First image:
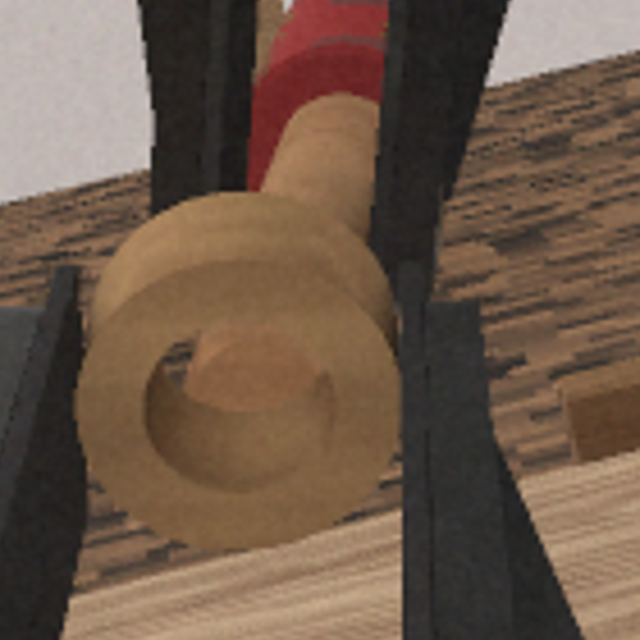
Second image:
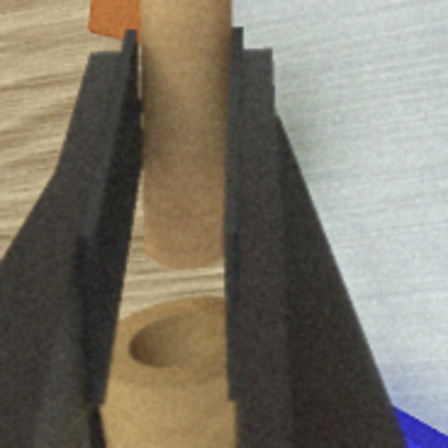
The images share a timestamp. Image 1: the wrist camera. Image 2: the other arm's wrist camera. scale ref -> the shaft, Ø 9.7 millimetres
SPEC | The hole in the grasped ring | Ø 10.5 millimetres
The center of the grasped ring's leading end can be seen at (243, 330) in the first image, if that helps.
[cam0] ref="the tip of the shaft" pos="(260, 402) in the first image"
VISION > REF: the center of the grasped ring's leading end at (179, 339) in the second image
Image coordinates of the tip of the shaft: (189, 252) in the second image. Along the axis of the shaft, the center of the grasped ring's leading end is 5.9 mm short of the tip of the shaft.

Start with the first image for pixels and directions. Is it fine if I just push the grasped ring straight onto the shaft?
No. Tilt the grasped ring's tail end 8.1° left, pivoting on its leading end. Shift the grasped ring 2 mm right and 7 mm to the far side. Then push it straight on.
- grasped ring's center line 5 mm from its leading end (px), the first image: (241, 372)
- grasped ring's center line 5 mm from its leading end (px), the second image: (186, 384)
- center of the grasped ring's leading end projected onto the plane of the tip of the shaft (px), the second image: (178, 283)
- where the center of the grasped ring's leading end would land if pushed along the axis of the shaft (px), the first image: (259, 288)
